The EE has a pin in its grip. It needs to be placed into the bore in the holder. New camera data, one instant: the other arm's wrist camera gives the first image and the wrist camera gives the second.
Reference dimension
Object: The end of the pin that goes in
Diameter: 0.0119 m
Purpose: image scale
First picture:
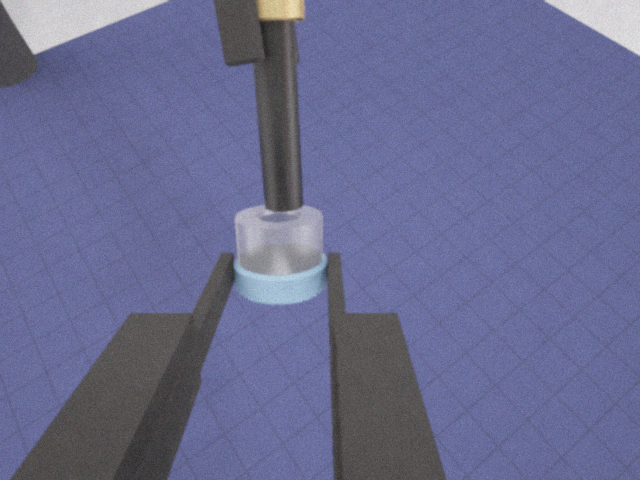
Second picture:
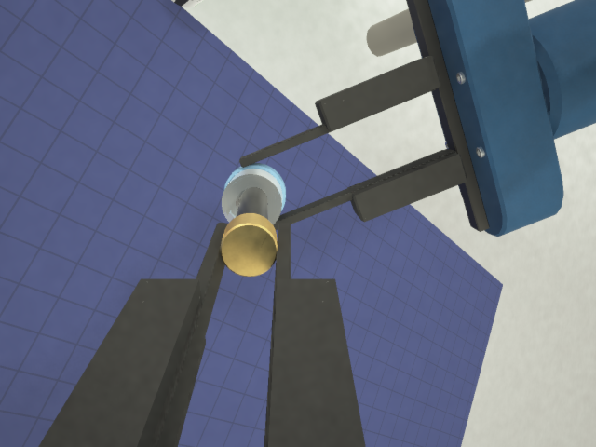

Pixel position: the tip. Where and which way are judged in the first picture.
(284, 205)
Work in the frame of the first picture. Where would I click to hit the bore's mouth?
(279, 215)
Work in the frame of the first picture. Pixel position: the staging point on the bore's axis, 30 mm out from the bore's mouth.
(275, 116)
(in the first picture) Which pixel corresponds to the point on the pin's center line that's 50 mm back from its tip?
(272, 24)
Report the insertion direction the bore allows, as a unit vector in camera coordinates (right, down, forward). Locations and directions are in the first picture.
[0.01, 0.94, 0.34]
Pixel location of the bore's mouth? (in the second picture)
(251, 204)
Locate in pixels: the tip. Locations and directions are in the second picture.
(254, 200)
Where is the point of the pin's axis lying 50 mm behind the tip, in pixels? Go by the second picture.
(250, 237)
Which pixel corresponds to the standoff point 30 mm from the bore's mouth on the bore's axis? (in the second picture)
(244, 223)
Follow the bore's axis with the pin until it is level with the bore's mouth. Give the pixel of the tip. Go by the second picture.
(254, 198)
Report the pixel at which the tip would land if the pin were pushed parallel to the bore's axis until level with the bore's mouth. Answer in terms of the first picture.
(284, 217)
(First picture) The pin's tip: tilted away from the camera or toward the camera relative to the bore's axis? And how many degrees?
away, 3.0°
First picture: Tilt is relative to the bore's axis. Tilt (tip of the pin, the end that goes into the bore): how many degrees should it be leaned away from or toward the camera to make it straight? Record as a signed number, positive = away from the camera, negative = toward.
-3.0°
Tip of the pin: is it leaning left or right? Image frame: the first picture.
Right.
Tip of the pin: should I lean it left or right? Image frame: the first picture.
Left.
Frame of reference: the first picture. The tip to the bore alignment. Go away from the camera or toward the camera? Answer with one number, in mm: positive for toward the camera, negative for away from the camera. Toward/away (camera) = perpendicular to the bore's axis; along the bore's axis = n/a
-2.4
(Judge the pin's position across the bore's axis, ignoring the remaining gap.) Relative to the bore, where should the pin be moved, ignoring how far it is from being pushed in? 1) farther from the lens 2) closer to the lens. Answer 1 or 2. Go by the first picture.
1
